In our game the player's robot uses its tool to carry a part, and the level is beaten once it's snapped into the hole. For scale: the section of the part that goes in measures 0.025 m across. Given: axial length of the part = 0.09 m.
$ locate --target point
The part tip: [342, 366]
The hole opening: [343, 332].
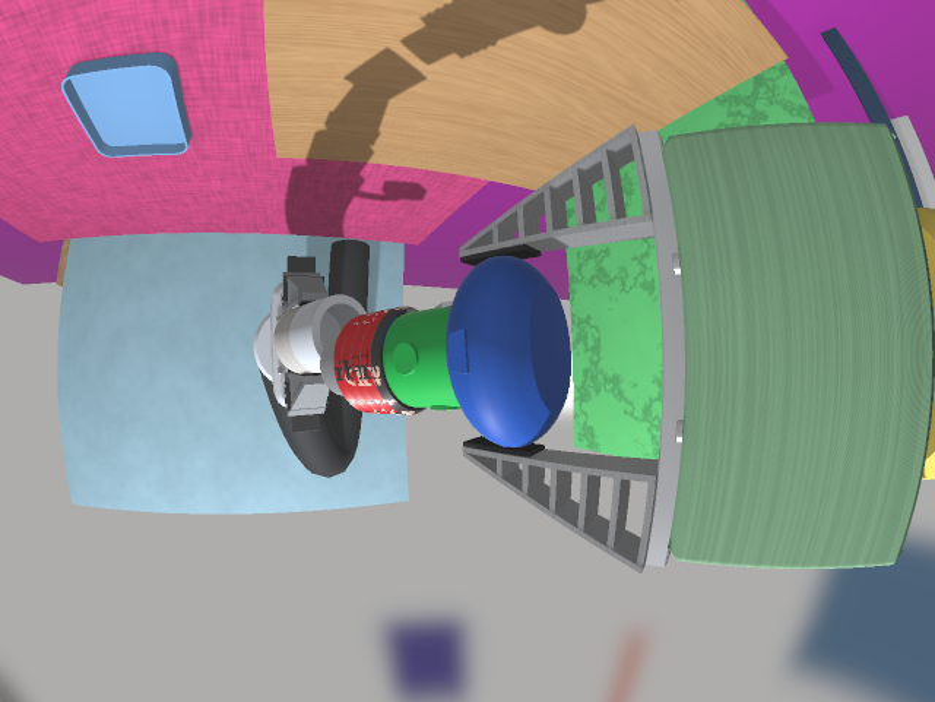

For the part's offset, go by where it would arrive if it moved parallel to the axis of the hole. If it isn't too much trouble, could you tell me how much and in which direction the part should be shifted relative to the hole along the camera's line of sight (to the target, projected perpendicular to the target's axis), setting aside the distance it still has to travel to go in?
8.6 mm away from the camera

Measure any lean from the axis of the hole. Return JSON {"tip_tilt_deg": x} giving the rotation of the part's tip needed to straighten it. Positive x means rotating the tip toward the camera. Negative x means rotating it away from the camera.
{"tip_tilt_deg": -2}

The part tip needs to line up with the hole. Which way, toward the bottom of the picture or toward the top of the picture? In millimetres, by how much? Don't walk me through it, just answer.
up, 14.3 mm
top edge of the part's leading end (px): [338, 338]
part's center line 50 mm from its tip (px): [437, 357]
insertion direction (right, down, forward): [-0.84, 0.07, 0.54]
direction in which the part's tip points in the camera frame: [-0.85, 0.08, 0.52]
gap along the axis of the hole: 7.1 mm
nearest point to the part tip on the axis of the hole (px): [353, 330]
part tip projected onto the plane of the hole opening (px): [332, 366]
